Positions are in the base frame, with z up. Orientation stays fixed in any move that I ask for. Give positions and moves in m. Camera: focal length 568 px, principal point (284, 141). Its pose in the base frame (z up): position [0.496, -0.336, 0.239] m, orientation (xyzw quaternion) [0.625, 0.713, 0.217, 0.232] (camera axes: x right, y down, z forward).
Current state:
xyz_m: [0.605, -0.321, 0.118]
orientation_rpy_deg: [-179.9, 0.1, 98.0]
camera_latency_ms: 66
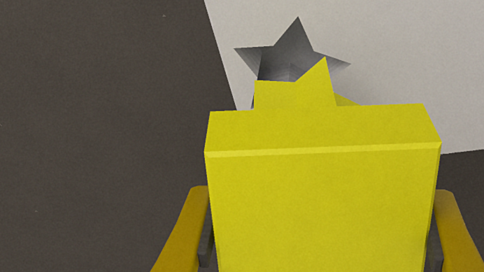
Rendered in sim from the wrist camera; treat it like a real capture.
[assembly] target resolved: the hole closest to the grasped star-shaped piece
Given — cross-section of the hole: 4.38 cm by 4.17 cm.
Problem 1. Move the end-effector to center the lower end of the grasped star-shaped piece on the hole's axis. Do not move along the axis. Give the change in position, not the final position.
[-0.005, -0.007, 0.000]
